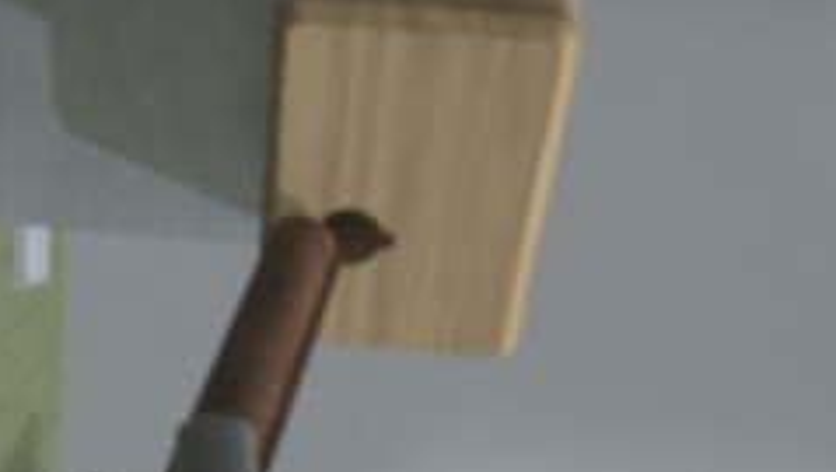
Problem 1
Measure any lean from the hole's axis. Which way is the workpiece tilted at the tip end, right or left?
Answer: Right
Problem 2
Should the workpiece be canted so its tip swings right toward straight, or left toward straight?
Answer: Left
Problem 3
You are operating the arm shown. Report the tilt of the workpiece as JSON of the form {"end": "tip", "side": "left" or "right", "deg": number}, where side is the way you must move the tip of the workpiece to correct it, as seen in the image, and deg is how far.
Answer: {"end": "tip", "side": "left", "deg": 8}
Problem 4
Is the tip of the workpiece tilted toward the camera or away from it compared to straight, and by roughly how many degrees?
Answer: Away from the camera, 4°
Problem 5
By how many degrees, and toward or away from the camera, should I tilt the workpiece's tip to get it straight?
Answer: 4 degrees, toward the camera.
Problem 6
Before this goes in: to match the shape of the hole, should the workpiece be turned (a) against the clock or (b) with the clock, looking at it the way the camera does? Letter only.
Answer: a
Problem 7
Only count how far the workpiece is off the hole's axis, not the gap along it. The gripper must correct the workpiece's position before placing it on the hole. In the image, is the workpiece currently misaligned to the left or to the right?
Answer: To the left
